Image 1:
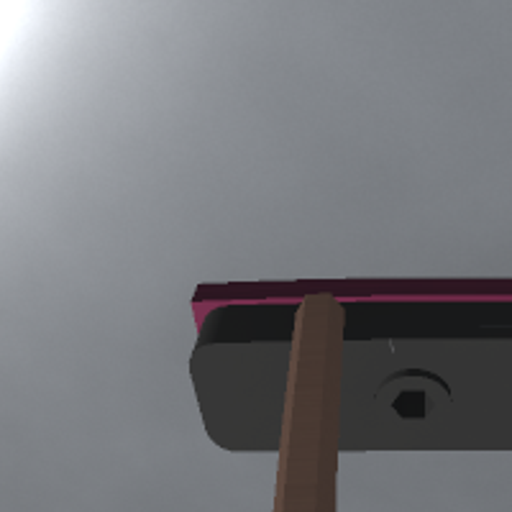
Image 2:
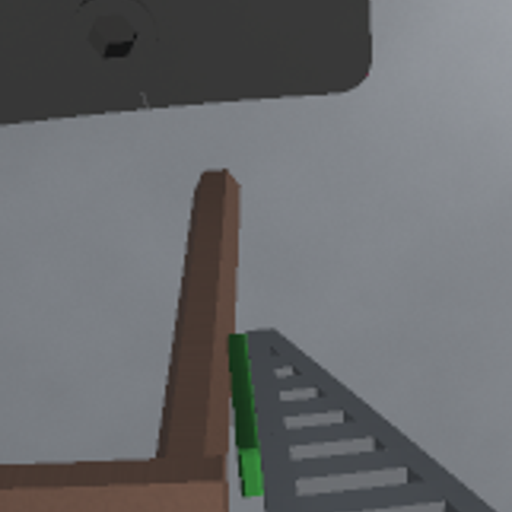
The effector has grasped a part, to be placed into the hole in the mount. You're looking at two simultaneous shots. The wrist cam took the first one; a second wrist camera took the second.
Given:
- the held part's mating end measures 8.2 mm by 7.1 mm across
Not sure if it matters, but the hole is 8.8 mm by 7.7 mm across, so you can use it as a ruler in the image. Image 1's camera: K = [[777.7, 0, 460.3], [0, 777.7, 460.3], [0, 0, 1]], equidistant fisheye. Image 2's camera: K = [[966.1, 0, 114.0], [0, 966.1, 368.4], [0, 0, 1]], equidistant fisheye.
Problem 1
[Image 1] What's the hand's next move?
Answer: Tilt the part's back end 2.7° to the left, pivoting on its tip. Move the part 18.3 mm to the right and 25.6 mm further from the camera. Then guide it straight in.
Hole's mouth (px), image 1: [413, 405]
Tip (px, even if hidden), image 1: [320, 309]
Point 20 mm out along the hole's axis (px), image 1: [412, 480]
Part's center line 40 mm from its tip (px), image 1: [305, 487]
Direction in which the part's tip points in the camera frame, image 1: [-0.08, -0.72, 0.68]
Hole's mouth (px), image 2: [112, 36]
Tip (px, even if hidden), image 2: [217, 187]
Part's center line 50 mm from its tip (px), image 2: [202, 345]
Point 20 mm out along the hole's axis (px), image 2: [101, 70]
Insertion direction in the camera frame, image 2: [0.08, -0.57, 0.82]
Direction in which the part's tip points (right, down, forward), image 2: [0.13, -0.57, 0.81]
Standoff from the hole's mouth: 5.9 mm
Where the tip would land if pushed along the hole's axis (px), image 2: [217, 174]
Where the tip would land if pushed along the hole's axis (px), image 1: [324, 290]
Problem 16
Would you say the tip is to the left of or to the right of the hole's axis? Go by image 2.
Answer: Right
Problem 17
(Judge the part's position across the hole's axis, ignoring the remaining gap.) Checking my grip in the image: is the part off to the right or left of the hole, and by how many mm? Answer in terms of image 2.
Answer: Right, 20.8 mm
